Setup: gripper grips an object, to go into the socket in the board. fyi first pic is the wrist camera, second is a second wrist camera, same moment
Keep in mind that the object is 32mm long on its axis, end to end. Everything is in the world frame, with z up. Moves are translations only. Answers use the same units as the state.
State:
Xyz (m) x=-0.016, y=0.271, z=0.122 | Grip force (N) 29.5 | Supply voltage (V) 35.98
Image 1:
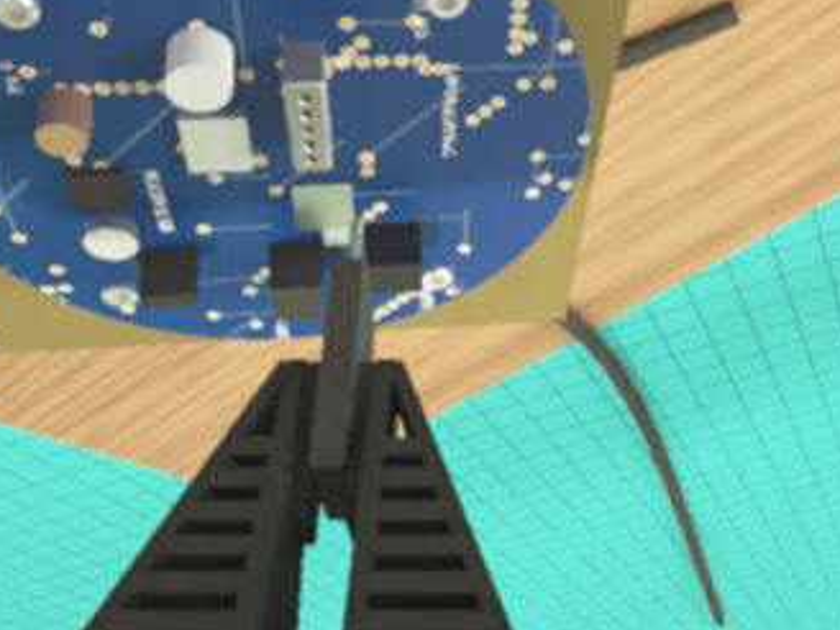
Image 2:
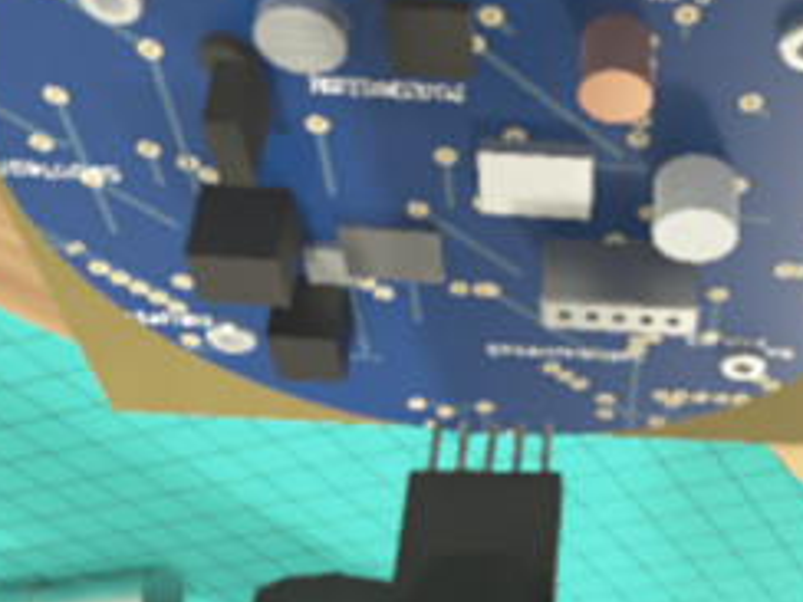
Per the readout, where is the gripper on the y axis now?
0.271 m
